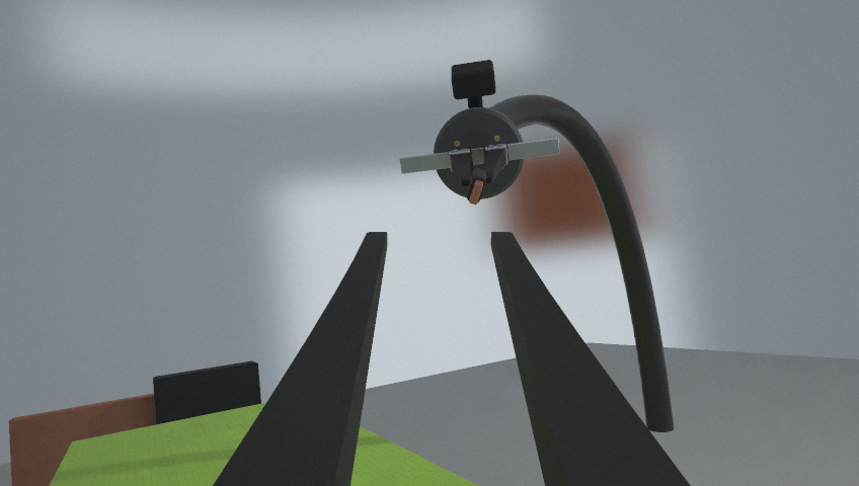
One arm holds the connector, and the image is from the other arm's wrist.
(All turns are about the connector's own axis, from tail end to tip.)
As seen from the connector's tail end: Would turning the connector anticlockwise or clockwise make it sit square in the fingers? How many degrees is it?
24 deg clockwise

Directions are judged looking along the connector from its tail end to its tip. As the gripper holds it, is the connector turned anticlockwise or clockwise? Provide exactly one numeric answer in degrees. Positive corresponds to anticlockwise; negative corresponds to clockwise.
24
